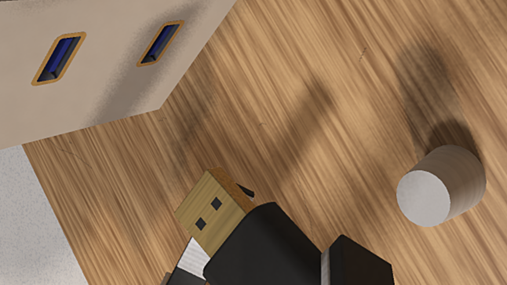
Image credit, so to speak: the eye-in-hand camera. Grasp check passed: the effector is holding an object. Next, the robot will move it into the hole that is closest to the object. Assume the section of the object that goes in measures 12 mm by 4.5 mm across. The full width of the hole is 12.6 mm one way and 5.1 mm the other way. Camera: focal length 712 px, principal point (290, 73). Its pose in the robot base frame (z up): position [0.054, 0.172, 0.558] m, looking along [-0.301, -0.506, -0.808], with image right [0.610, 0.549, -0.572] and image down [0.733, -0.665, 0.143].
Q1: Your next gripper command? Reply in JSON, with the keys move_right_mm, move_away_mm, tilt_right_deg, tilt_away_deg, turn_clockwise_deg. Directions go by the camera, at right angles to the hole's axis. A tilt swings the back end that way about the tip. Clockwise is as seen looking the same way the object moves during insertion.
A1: {"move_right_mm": -6.7, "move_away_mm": -3.6, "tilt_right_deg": -4, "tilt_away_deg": 5, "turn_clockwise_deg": -11}

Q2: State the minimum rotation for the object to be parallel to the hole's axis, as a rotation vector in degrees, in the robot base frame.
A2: [0, 0, -6]

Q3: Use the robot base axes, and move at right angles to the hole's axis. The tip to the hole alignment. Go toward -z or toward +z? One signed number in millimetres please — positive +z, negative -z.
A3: 7.4

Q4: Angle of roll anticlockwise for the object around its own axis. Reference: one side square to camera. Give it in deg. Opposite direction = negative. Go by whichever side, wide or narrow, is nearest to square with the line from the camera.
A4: 32

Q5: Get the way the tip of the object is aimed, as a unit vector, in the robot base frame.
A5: [-0.99, -0.11, 0.00]

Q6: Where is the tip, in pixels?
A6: (196, 189)

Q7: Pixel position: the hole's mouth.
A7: (58, 59)

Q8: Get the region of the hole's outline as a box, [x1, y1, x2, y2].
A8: [35, 35, 82, 82]

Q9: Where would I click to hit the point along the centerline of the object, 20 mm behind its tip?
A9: (266, 269)

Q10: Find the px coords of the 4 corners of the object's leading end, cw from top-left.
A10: (206, 168), (220, 165), (186, 209), (172, 214)

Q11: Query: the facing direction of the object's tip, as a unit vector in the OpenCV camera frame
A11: [-0.67, -0.65, 0.36]

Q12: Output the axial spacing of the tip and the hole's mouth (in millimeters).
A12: 36.9 mm

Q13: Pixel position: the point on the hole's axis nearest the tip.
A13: (163, 207)

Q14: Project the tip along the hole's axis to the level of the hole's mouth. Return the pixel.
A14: (92, 47)
